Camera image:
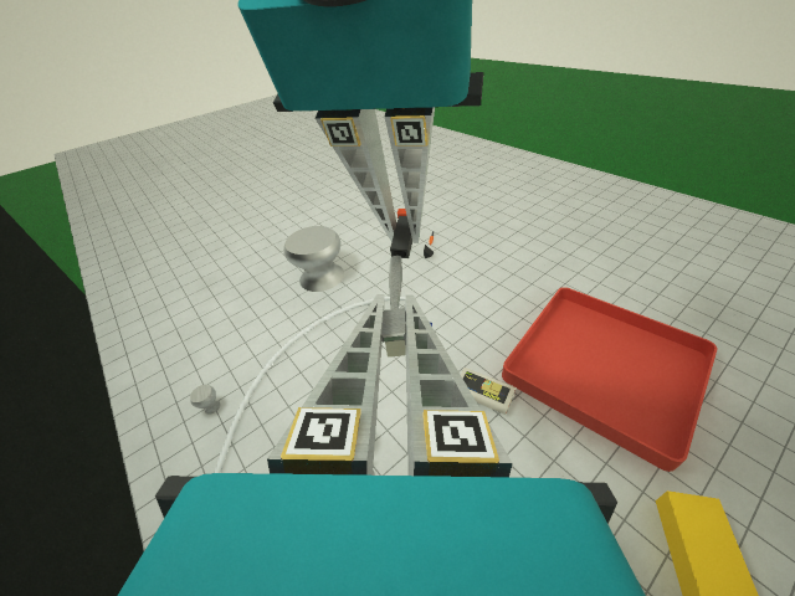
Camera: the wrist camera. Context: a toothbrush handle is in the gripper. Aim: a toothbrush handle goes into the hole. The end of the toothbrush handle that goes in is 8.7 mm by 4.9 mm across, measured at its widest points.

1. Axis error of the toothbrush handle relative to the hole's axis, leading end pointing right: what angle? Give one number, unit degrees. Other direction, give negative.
-4
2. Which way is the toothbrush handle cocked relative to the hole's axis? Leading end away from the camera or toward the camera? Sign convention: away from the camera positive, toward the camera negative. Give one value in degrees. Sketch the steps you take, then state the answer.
If it were straight, the toothbrush handle would be seen about 49° from end-on
It's seen about 19° from end-on
Its tail end leans 49 - 19 = 30° toward the camera, so its leading end points away from the camera
Final answer: 30
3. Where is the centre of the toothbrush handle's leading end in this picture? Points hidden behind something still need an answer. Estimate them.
(396, 257)
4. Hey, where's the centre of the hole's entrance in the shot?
(399, 253)
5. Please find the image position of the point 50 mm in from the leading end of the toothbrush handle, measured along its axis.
(395, 284)
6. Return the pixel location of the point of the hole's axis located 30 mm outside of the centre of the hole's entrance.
(391, 285)
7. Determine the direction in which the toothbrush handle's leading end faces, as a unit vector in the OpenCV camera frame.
[-0.01, -0.43, 0.90]
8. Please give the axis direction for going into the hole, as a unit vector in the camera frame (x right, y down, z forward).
[0.17, -0.80, 0.57]
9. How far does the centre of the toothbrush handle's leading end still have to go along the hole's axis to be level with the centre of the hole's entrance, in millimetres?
4.2 mm
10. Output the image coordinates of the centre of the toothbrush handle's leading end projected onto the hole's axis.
(398, 258)
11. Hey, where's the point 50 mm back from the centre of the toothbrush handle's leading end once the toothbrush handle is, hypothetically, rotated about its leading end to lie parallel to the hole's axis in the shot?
(381, 314)
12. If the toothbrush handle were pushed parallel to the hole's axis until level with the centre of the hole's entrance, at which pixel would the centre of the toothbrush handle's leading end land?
(397, 253)
